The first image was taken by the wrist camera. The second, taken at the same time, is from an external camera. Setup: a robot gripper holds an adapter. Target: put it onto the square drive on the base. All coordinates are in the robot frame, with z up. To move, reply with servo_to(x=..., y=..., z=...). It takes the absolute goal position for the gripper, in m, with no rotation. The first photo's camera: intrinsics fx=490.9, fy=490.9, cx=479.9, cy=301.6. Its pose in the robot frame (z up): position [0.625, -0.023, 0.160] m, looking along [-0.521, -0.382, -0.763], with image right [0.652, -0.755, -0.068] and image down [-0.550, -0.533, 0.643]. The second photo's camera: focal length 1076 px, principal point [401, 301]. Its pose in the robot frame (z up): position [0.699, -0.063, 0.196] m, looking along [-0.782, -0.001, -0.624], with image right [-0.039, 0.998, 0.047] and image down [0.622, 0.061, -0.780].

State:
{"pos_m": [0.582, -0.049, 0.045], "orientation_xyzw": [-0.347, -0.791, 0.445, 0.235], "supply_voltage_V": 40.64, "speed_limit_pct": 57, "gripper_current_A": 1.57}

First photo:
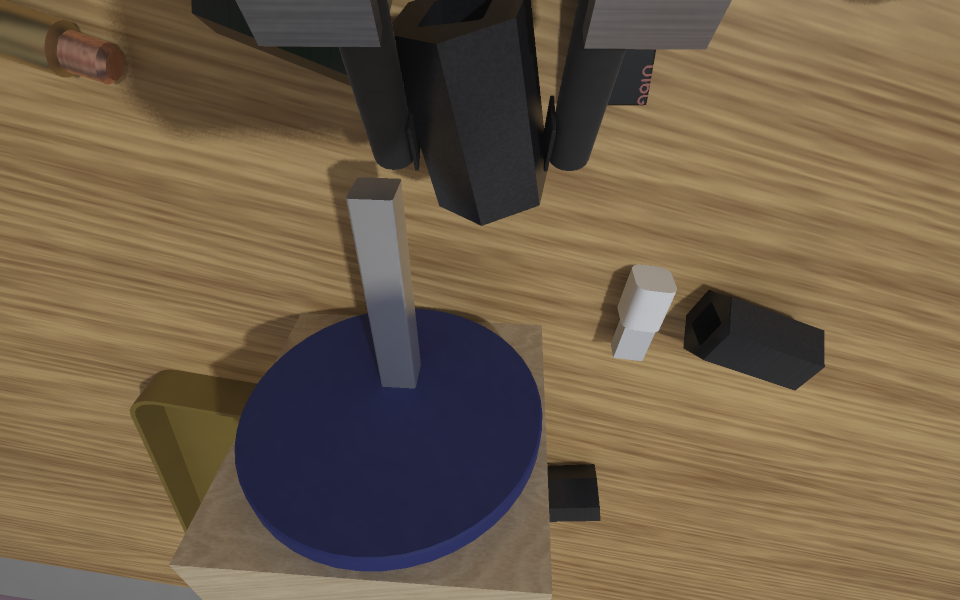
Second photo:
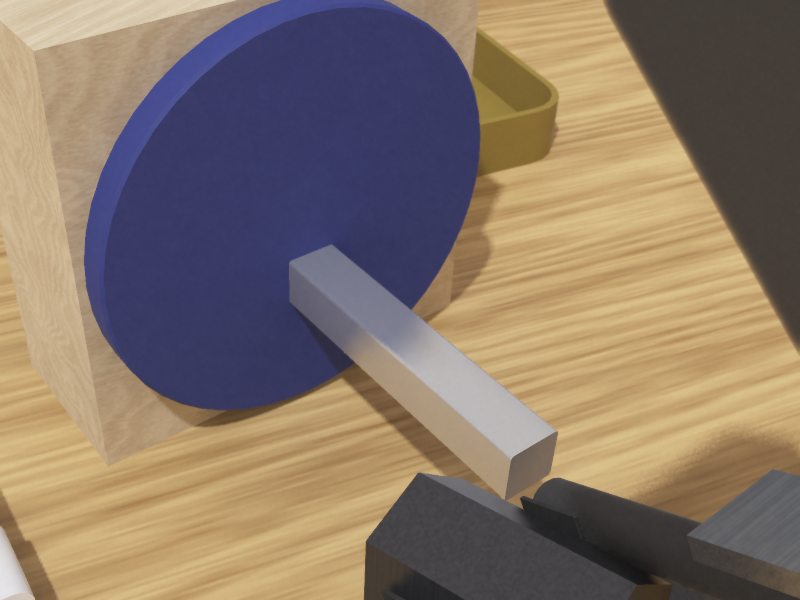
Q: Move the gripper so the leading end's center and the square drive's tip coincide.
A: servo_to(x=0.558, y=-0.026, z=0.041)
